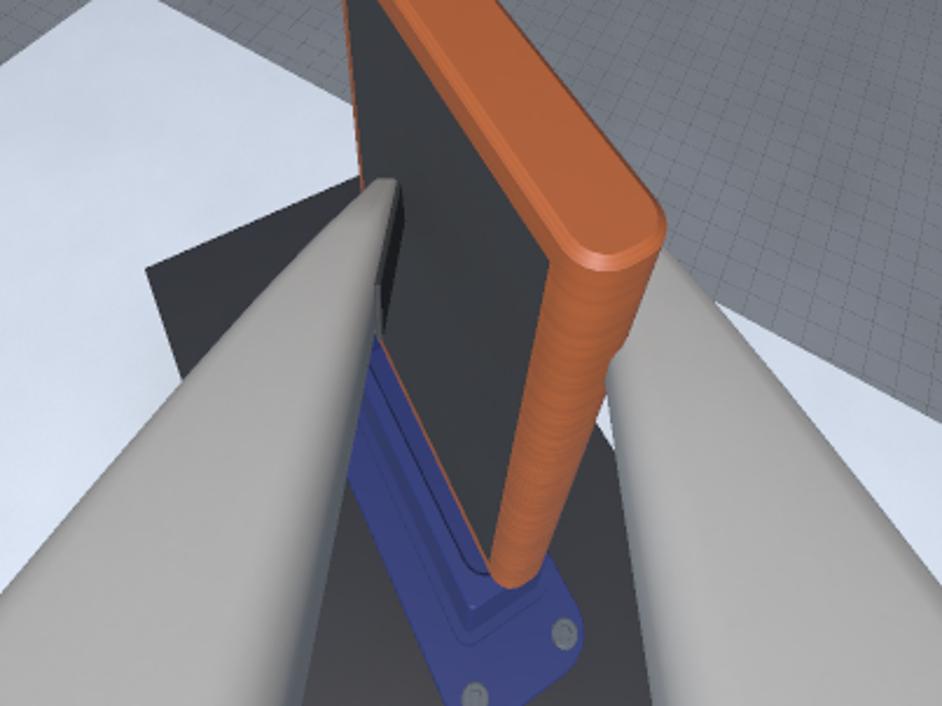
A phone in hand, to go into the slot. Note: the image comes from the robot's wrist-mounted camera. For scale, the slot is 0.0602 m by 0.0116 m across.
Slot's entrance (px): (431, 425)
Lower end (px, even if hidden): (451, 432)
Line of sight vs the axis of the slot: 19 degrees
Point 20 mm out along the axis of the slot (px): (431, 389)
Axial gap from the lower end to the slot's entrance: 12.5 mm
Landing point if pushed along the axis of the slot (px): (449, 453)
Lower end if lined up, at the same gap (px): (431, 403)

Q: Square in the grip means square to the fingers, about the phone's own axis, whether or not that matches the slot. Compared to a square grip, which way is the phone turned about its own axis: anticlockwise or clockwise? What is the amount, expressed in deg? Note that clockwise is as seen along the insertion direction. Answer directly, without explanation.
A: Anticlockwise, 30 degrees

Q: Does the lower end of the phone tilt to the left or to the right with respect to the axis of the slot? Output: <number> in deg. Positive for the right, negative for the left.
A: 0

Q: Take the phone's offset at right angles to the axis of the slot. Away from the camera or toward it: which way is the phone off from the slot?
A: toward

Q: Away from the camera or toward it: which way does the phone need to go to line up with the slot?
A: away

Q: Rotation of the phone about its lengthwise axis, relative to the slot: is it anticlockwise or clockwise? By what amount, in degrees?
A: Clockwise, 1 degree

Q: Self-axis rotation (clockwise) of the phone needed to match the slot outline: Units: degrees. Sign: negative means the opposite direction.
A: -1

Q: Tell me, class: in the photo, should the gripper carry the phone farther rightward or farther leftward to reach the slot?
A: It should carry it farther leftward.
